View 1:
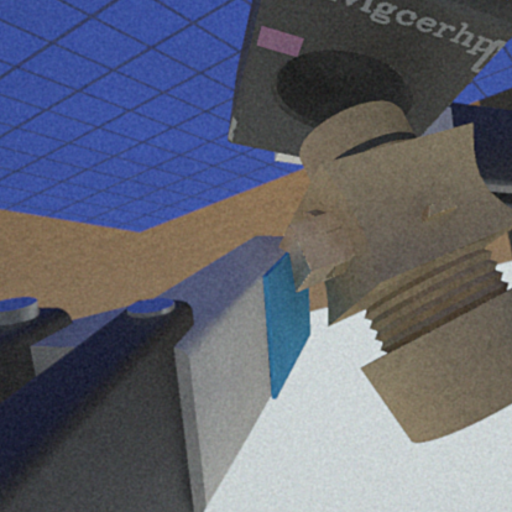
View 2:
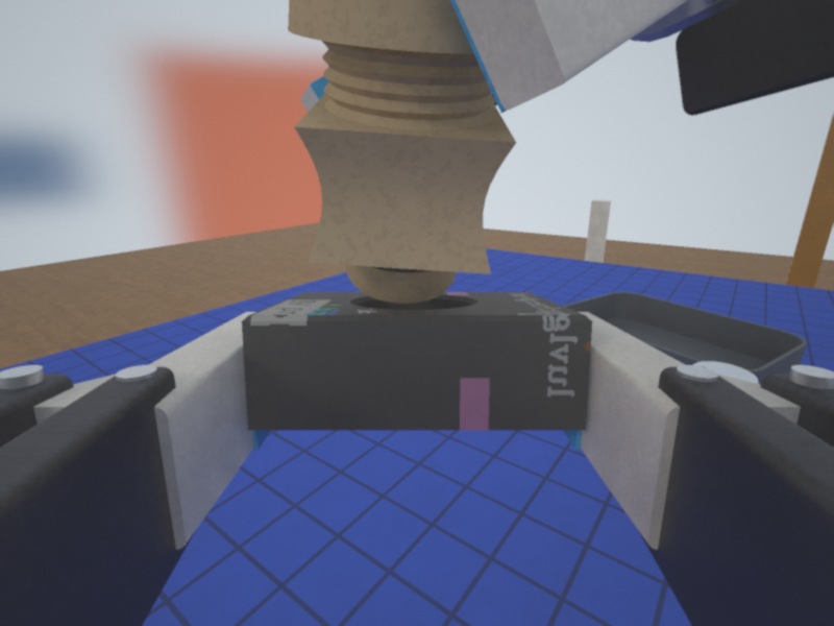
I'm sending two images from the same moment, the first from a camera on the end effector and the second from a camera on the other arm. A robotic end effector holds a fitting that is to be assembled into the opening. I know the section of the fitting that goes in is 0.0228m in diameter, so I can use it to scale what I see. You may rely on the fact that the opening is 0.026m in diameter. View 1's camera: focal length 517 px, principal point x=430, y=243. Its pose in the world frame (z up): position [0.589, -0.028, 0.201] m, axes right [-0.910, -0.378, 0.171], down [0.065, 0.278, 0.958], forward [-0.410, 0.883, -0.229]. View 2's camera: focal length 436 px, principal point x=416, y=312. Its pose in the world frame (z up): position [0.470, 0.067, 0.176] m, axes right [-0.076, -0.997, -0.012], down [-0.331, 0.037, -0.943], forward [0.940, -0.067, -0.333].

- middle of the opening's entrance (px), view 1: x=343, y=97
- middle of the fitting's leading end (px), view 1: x=350, y=133
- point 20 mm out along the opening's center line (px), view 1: x=338, y=188
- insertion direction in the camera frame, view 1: [-0.01, -0.95, 0.32]
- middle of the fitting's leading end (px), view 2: x=401, y=273
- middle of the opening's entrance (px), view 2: x=413, y=300
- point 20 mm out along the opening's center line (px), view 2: x=413, y=207
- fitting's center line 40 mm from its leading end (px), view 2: x=412, y=55
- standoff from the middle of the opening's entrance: 6.1 mm
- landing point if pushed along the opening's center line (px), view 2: x=401, y=302
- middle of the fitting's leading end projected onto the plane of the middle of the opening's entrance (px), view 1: x=351, y=107
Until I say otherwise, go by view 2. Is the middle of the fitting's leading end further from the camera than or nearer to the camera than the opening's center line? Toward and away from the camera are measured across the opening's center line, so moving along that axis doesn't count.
nearer
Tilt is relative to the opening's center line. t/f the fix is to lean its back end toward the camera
false
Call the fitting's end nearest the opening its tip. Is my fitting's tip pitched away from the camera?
Yes.
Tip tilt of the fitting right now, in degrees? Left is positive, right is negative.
+3.1°
